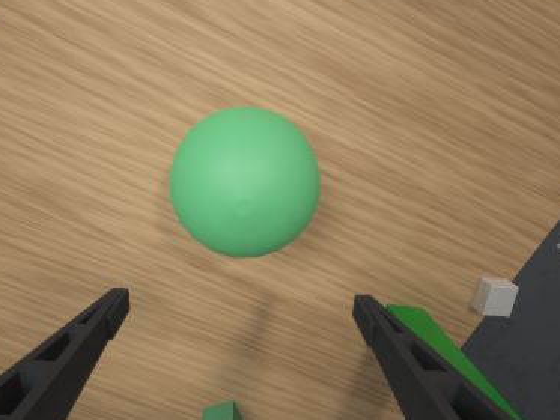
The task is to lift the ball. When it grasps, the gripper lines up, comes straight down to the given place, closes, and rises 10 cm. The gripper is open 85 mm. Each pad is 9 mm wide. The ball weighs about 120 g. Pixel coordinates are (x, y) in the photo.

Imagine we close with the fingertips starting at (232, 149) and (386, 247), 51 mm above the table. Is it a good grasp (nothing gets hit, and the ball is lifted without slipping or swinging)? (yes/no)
no
